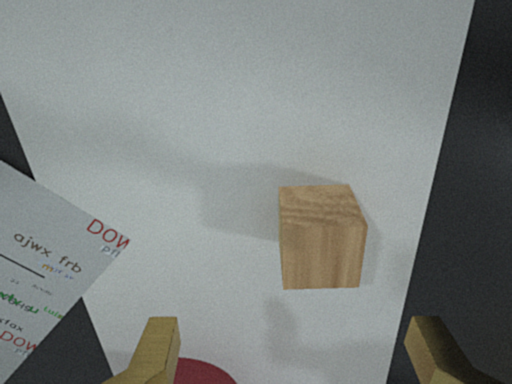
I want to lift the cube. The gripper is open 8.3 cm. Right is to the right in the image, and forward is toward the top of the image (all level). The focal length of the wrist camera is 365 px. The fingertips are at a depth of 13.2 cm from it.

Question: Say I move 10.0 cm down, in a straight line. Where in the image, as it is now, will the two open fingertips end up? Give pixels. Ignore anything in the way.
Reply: [208, 191] and [347, 191]

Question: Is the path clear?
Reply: No
